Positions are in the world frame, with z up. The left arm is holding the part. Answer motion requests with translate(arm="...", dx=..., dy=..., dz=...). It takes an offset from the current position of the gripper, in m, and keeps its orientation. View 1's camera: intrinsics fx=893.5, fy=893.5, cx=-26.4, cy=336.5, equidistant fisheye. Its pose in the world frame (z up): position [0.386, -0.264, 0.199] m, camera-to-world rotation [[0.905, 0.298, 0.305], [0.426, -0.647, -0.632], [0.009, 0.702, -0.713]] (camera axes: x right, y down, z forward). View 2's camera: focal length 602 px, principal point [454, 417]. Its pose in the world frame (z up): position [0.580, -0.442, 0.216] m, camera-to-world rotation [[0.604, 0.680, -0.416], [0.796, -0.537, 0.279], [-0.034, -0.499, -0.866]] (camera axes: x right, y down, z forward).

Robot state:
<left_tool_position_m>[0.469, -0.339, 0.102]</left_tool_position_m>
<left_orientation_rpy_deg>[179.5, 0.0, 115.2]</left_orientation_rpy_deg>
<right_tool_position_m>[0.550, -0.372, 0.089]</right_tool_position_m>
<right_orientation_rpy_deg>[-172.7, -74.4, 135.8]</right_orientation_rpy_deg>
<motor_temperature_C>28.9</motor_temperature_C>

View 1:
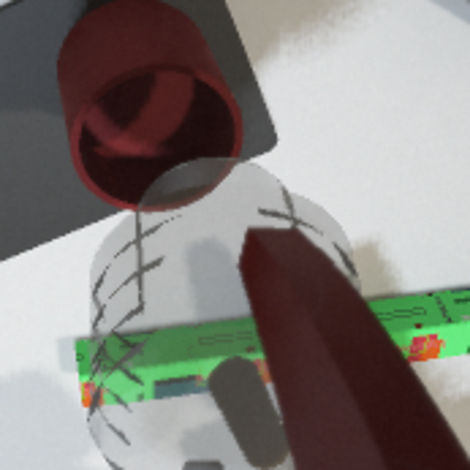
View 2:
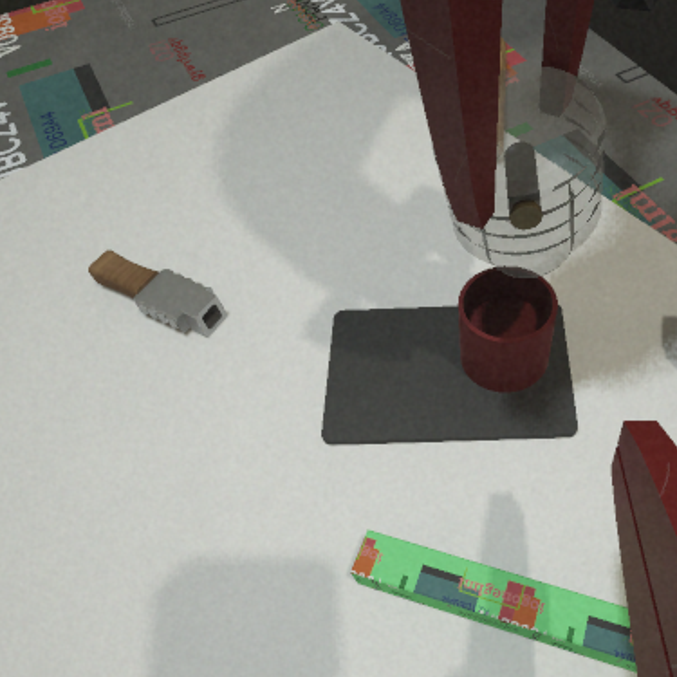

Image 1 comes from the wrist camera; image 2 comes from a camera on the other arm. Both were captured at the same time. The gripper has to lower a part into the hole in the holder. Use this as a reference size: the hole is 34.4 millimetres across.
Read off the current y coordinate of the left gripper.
-0.339
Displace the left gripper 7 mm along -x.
translate(arm="left", dx=-0.007, dy=0.000, dz=0.000)
